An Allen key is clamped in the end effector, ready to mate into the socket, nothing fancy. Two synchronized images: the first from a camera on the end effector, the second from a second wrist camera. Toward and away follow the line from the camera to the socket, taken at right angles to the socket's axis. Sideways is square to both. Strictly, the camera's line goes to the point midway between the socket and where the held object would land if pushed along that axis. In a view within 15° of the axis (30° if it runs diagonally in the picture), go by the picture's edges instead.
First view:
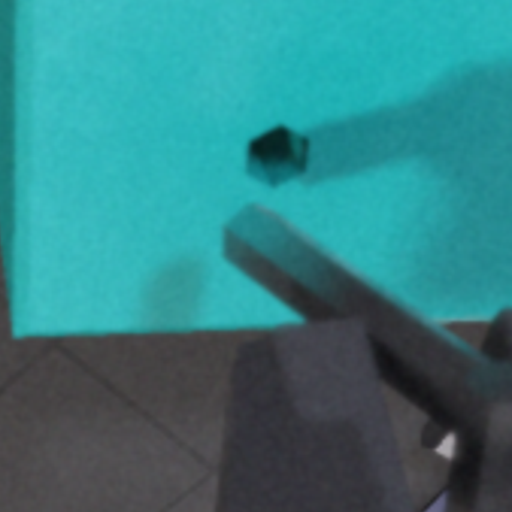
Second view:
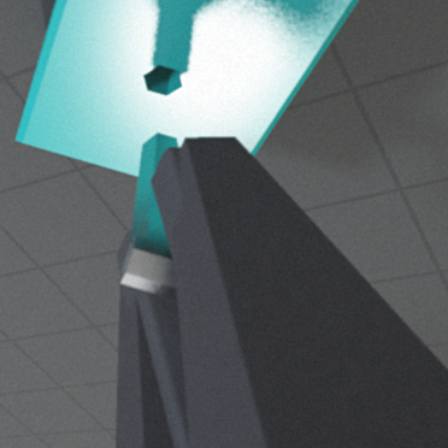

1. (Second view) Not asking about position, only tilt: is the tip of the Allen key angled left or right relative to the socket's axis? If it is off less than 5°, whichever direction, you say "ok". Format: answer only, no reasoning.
ok
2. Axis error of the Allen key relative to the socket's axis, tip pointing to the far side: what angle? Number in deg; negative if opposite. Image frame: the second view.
+21
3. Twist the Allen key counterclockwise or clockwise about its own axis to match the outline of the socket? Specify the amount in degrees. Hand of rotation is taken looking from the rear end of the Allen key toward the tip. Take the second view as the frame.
Clockwise, 2°
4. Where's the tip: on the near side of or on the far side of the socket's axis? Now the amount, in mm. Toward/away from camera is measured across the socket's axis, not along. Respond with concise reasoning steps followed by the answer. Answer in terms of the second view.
The second view: tip at (161,148), socket at (162,81)
The first view: tip at (246,232), socket at (277,156)
Let g be the gap along the axis, d the offset away from the second view's camera, and s the offset to the right in the second view
s ≈ 1.2 mm
In the second view it looks 9.4 mm out along the axis: 0.67 g + 0.74 d - 0.01 s = 9.4
In the first view it looks -4.9 mm across the axis (right is positive): -0.96 d - 0.29 s = -4.9
Solving: g = 8.8 mm, d = 4.7 mm
Answer: Far side, 4.7 mm
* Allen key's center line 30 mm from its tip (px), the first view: (497,415)
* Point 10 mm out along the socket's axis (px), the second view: (155,130)
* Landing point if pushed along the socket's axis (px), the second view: (167,105)
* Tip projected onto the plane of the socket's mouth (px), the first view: (224,182)
